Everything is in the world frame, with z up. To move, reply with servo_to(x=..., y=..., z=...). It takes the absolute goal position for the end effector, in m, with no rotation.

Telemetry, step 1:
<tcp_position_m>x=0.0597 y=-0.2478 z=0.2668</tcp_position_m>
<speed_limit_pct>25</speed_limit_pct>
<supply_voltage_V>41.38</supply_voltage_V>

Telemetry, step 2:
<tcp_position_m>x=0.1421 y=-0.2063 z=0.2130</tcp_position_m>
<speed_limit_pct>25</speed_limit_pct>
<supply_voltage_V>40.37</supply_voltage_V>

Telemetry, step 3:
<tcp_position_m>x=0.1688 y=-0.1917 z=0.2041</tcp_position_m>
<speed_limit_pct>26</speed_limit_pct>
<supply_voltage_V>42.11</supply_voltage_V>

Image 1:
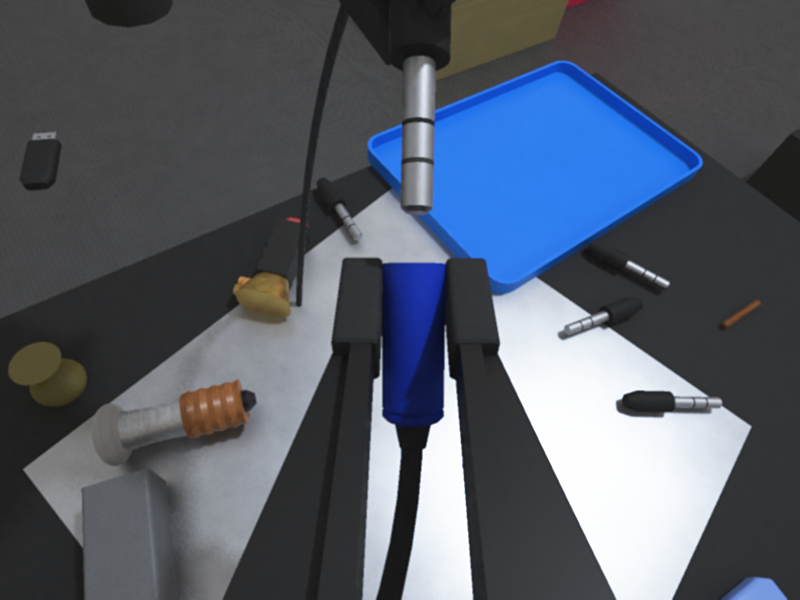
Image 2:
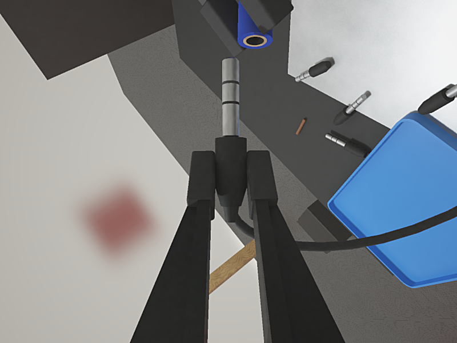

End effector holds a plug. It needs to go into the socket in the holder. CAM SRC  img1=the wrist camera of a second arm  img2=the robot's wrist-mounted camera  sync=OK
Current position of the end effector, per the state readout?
x=0.1688 y=-0.1917 z=0.2041
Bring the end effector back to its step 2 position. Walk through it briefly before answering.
Now at x=0.1688 y=-0.1917 z=0.2041
Move by x=-0.0267 y=-0.0146 z=0.0089
x: 0.1688 - 0.0267 = 0.1421
y: -0.1917 - 0.0146 = -0.2063
z: 0.2041 + 0.0089 = 0.2130
=> servo_to(x=0.1421, y=-0.2063, z=0.2130)
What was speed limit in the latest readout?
26%
